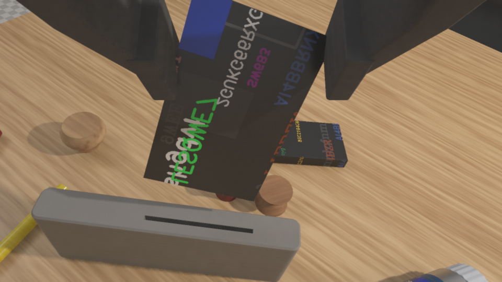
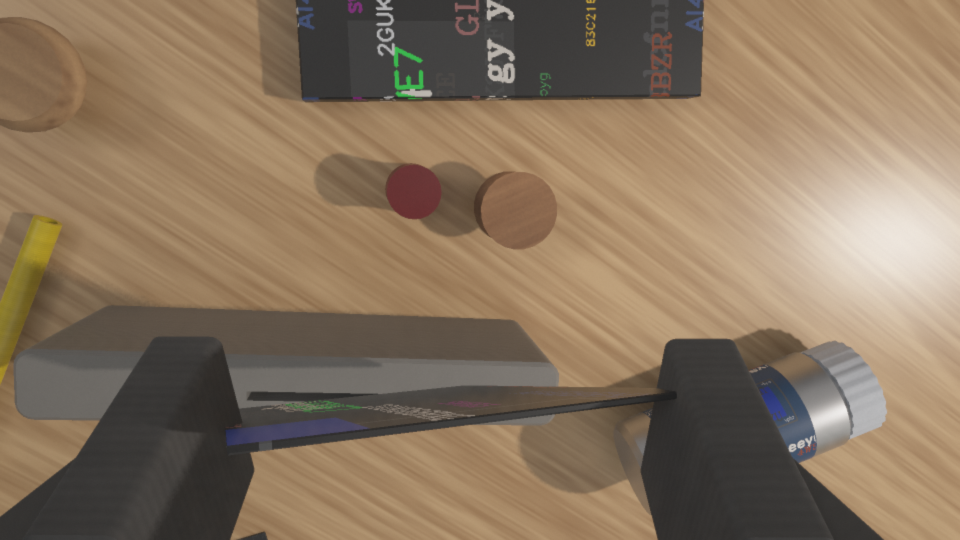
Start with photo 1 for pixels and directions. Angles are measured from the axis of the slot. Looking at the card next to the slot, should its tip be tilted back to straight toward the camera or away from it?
Its tip should be tilted back away from the camera.
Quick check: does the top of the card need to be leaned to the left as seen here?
Yes.
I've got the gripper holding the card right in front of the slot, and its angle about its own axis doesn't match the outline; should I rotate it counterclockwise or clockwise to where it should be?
Rotate it 5° clockwise.
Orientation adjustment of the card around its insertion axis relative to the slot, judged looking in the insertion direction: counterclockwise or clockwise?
clockwise
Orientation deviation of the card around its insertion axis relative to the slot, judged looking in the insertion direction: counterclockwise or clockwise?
counterclockwise
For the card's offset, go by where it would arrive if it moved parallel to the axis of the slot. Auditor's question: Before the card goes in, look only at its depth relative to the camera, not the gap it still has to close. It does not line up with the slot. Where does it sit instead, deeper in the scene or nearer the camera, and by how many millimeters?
Deeper in the scene, 7.5 mm
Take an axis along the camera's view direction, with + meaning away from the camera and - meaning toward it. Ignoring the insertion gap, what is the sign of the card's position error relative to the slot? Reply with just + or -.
+
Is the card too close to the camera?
No.
